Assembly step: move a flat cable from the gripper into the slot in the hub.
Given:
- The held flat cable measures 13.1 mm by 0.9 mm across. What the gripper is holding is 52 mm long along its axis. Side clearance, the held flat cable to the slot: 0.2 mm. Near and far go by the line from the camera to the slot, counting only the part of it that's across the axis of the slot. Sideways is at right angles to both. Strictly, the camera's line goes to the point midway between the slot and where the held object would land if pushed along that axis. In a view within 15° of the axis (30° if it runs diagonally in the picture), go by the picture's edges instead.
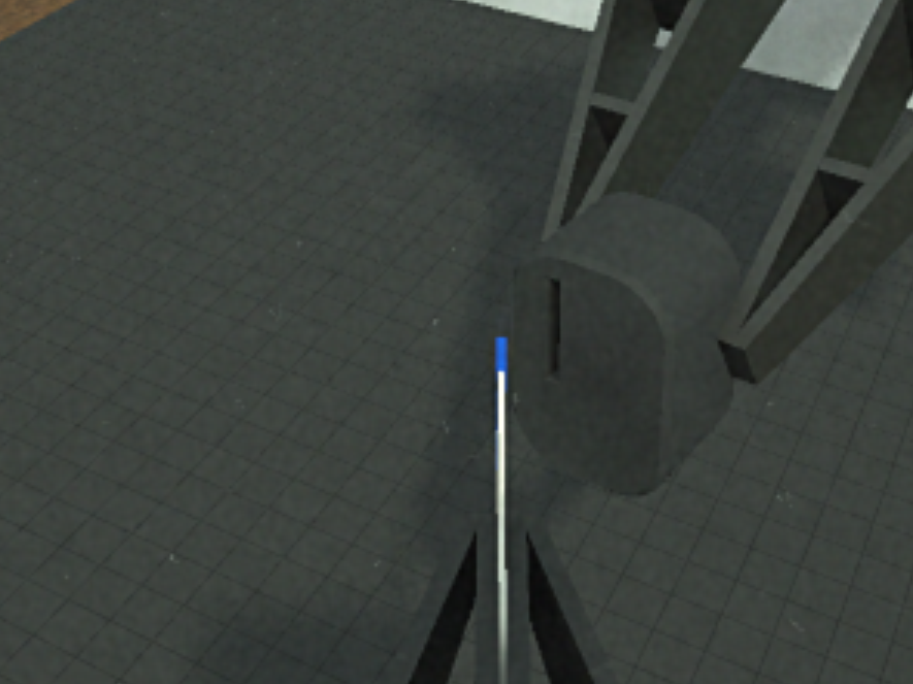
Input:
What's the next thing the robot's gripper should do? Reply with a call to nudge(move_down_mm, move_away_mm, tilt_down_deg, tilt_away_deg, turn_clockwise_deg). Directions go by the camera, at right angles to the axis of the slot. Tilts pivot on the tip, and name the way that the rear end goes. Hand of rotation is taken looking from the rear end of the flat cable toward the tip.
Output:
nudge(1.1, -1.8, -28, 22, -2)
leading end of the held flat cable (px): (500, 362)
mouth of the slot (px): (552, 331)
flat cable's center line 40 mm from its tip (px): (500, 649)
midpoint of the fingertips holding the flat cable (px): (500, 549)
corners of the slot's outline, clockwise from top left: (548, 278), (557, 282), (556, 382), (547, 378)
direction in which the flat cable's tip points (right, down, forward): [0.08, -0.47, 0.88]
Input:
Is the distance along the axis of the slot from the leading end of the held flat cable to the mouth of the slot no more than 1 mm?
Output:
no
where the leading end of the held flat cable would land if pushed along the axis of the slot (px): (538, 330)
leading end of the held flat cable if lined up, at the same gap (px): (514, 363)
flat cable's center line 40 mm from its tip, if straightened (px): (250, 572)
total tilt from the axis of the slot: 35°
